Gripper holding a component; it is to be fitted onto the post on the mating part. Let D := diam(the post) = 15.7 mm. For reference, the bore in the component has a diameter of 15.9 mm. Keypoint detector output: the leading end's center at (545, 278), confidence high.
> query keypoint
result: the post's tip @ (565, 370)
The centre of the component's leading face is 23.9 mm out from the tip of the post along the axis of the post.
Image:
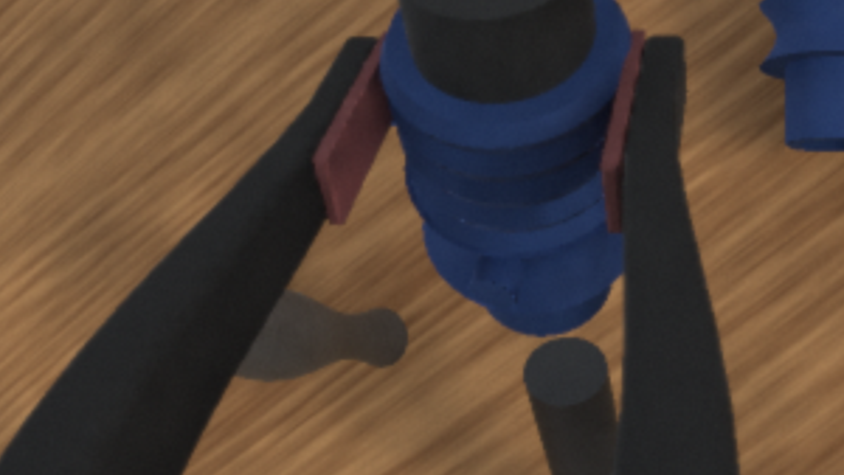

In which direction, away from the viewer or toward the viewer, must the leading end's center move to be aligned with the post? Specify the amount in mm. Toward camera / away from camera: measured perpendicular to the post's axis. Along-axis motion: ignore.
toward, 2.2 mm
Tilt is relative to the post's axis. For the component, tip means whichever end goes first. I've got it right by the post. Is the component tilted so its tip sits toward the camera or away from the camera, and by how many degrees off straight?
Tip away from the camera, 9°
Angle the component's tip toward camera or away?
toward
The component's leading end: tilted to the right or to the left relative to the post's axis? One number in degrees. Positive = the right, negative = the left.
-1
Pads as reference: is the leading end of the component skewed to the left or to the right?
left
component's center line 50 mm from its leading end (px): (510, 83)
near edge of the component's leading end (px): (558, 335)
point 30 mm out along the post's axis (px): (541, 264)
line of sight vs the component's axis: 32 degrees
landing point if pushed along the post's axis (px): (563, 361)
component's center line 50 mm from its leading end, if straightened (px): (497, 46)
